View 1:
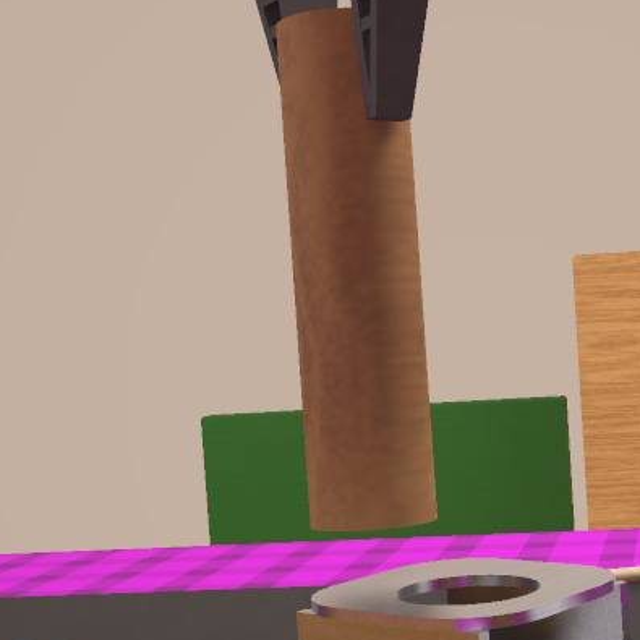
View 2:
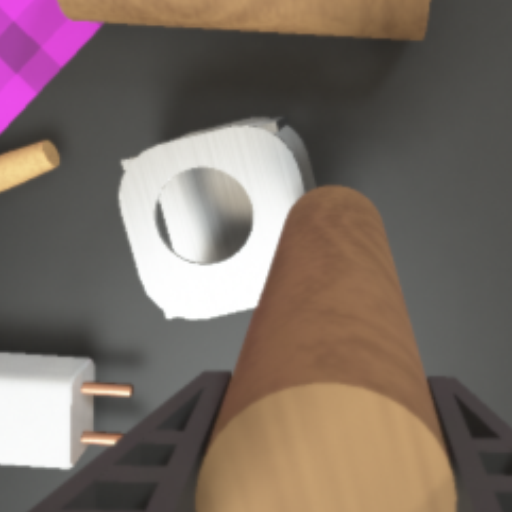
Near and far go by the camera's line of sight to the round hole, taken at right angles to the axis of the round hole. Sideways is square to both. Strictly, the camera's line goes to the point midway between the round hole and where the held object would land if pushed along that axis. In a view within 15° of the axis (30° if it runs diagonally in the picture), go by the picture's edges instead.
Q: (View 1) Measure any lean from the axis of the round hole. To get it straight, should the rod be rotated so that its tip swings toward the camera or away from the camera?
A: Away from the camera

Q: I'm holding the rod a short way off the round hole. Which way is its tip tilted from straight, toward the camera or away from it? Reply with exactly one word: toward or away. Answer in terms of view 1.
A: toward

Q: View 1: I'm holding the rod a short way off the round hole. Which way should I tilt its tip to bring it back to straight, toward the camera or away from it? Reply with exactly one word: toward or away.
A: away

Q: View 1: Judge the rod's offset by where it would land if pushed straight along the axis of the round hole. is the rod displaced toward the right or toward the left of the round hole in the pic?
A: toward the left

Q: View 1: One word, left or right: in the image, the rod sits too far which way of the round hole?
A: left

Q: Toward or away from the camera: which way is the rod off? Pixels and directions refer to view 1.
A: Away from the camera
